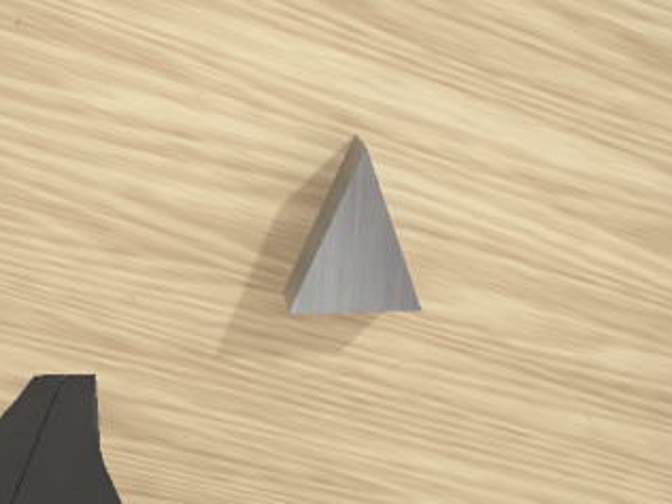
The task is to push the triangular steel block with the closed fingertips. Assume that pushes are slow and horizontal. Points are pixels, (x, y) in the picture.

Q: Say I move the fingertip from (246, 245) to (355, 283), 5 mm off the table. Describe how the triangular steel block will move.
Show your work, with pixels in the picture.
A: In the picture, it goes mostly right.
The center of mass is at (353, 250). Projected to the push's height, it's at (351, 245).
The push's line passes below the center of mass.
Pushing right, below the center of mass, turns it counterclockwise.
Answer: It slides, and turns counterclockwise by about 45° (seen from above).
